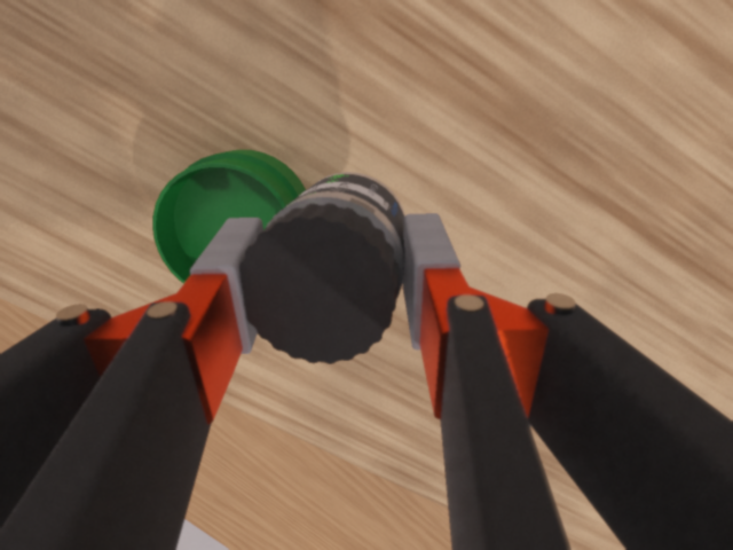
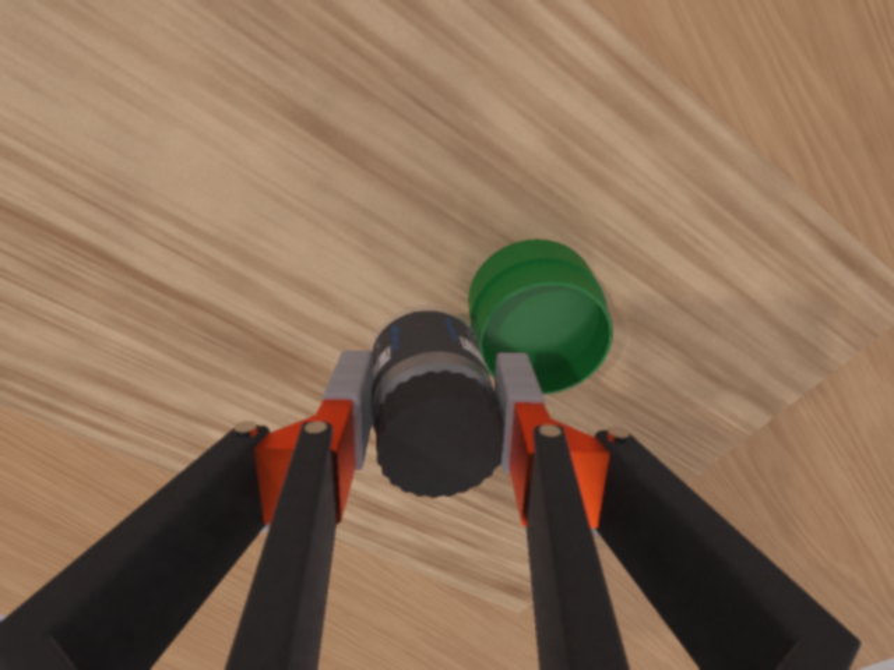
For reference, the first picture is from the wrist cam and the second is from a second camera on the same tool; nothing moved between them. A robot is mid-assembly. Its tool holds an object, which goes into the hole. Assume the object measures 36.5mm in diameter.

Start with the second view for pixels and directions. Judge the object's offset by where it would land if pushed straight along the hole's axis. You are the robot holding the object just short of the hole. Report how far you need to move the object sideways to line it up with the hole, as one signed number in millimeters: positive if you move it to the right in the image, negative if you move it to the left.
+43 mm
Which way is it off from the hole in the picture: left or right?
Left
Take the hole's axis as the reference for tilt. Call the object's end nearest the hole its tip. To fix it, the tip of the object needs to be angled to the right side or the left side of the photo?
It needs to be angled to the right side.
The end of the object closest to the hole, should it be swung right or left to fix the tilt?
It should be swung right.
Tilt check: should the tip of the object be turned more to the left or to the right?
right
